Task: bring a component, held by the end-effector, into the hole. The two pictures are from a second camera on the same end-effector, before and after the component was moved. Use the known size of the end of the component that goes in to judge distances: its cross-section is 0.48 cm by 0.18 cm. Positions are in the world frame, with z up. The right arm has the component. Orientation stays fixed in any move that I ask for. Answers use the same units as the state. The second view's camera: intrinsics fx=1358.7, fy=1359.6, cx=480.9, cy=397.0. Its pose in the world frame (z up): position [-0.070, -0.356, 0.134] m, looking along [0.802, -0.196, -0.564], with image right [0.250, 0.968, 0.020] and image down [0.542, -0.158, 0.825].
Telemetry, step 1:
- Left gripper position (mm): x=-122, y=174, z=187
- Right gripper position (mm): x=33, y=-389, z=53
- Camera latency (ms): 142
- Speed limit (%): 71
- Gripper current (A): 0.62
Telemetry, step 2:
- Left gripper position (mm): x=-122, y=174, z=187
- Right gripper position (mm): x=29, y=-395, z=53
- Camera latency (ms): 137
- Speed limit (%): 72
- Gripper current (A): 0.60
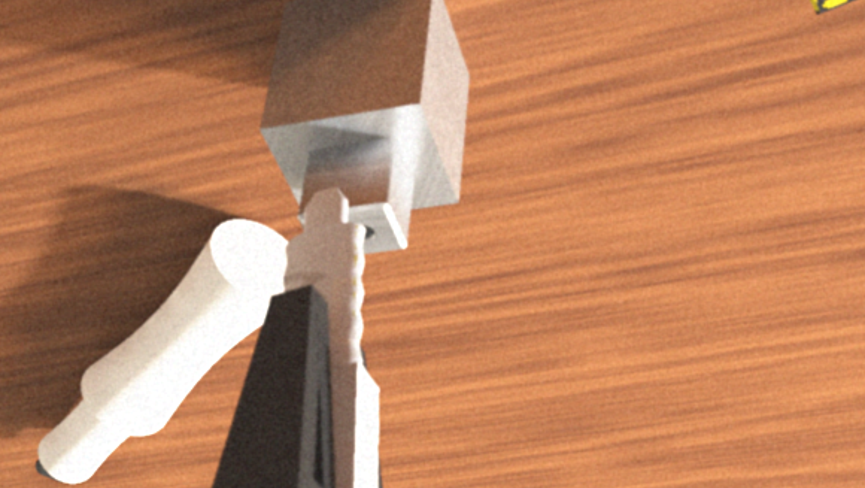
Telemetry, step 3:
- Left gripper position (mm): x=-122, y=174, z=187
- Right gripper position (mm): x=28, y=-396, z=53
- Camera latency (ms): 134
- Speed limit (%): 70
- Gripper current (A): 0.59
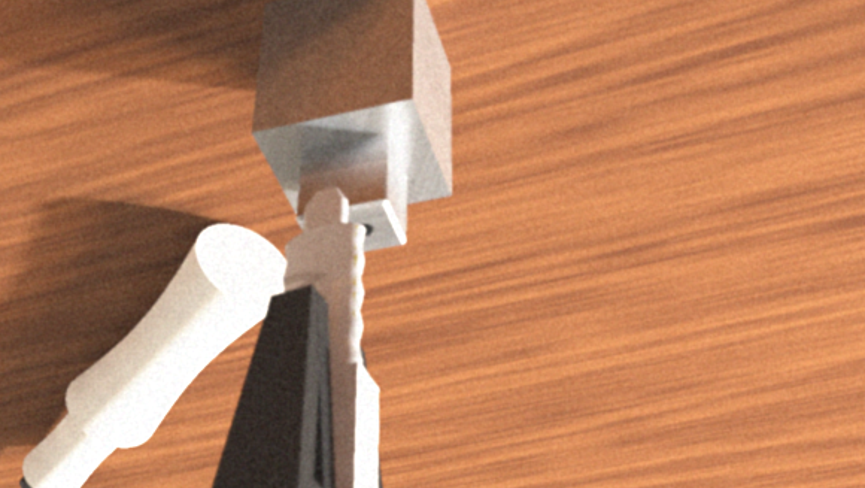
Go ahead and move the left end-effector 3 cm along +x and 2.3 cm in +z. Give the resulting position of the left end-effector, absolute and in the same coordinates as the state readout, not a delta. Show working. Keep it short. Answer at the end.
Now at x=-122, y=174, z=187
Move by x=30, y=0, z=23
x: -122 + 30 = -92
y: 174 + 0 = 174
z: 187 + 23 = 210
So: x=-92, y=174, z=210

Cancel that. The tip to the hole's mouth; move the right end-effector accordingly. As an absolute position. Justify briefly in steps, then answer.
Now at x=28, y=-396, z=53
Move by x=8, y=0, z=-1
x: 28 + 8 = 36
y: -396 + 0 = -396
z: 53 - 1 = 52
So: x=36, y=-396, z=52

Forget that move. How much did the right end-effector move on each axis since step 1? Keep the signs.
x=-5, y=-7, z=0
